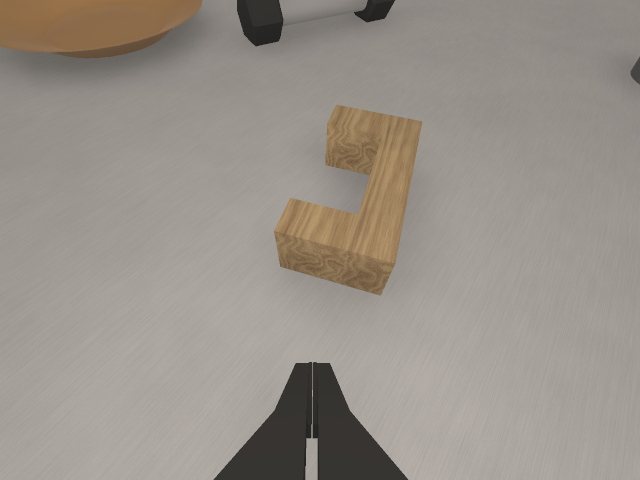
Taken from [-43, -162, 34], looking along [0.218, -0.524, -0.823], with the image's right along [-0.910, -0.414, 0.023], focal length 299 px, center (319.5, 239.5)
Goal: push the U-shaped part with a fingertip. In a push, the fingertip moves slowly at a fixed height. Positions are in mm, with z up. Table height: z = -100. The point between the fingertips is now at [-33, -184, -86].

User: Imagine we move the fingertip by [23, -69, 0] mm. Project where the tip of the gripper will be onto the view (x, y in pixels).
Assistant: [329, 216]

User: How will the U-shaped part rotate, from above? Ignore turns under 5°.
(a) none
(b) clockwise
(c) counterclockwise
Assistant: b

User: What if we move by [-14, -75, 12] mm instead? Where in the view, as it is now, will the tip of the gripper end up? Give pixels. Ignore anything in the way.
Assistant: [410, 219]
